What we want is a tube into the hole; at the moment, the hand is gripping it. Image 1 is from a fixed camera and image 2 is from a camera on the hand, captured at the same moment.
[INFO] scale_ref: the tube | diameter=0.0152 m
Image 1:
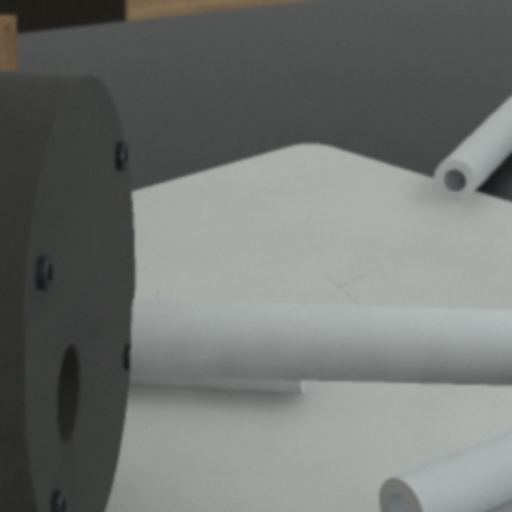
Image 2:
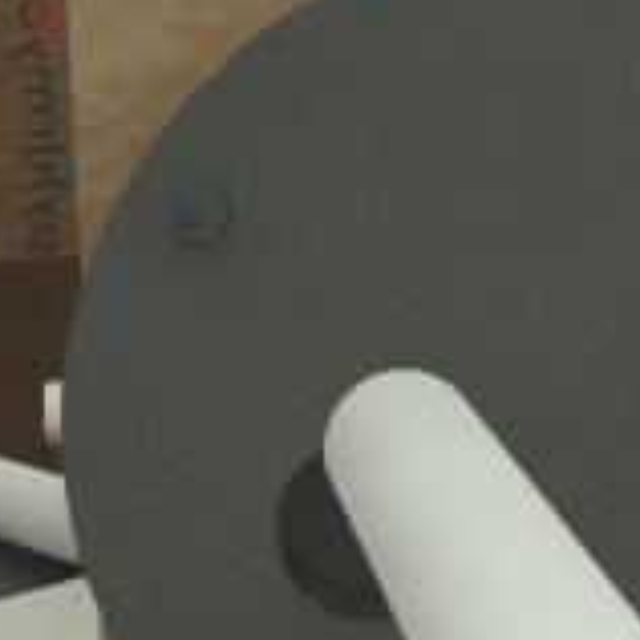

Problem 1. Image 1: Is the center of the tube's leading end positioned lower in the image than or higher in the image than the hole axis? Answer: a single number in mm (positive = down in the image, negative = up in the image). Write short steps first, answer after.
Leading end at [132, 337], hole at [69, 395]
Gap along the axis ≈ 12.2 mm
Pushed straight in, it lands at [70, 334]
Its miss has a component of 60.5 px up in the image
Scale that way ≈ 5.08 px/mm
Offset = 60.5 / 5.08 = 11.9 mm
Answer: -11.9

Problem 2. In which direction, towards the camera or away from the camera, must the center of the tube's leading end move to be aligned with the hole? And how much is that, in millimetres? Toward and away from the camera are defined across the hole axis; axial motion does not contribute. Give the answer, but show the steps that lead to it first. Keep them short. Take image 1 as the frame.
Image 1: leading end at [132, 337], hole at [69, 395]
Image 2: leading end at [401, 447], hole at [369, 532]
Let g be the gap along the axis, d the offset away from image 1's camera, and s the offset downward in image 1
s ≈ -11.9 mm
In image 1 it looks 11.4 mm out along the axis: 0.97 g + 0.22 d = 11.4
In image 2 it looks 2.9 mm across the axis (right is positive): 0.92 d - 0.39 s = 2.9
Solving: g = 12.2 mm, d = -1.9 mm
Answer: Away, 1.9 mm

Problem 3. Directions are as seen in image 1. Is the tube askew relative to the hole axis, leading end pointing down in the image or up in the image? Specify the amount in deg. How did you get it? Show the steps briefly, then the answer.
Leading end at [132, 337]
50 mm back along its center line: [386, 344]
If it were straight, that would be at [387, 348]
The difference has a component of 4.6 px up in the image
At about 5.07 px/mm, that's 4.6 / 5.07 = 0.9 mm
Its rear end leans asin(0.9 / 50) = 1° that way, so its leading end points down in the image
Answer: Down, 1°

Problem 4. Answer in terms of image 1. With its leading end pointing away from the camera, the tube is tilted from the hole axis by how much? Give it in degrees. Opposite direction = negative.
-9
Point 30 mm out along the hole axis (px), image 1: [221, 402]
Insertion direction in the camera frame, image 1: [-1.00, -0.04, 0.05]
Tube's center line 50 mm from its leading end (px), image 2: [508, 618]
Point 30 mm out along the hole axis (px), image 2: [366, 614]
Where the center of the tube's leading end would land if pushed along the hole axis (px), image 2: [401, 422]

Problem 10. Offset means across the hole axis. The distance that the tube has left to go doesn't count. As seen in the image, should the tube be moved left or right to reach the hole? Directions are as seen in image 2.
Left
